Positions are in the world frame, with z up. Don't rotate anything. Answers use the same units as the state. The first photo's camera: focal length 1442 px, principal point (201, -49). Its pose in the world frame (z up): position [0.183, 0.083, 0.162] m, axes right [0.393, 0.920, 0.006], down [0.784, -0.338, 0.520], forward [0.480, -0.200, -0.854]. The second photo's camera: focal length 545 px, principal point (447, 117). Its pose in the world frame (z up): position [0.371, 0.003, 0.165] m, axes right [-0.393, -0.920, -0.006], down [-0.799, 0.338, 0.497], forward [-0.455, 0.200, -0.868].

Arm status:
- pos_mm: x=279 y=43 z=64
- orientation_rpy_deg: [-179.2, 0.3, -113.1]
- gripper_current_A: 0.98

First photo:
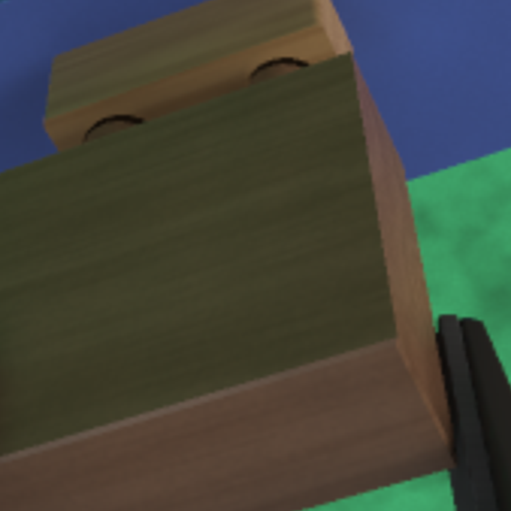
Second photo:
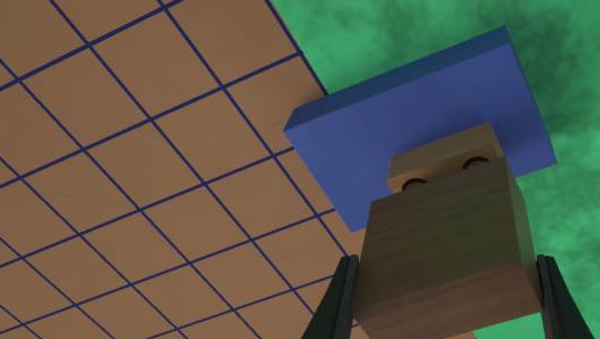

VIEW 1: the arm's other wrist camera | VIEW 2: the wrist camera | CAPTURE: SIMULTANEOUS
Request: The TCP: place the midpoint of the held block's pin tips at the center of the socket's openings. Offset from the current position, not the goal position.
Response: x=1 y=0 z=0
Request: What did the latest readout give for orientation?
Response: [-179.2, 0.3, -113.1]
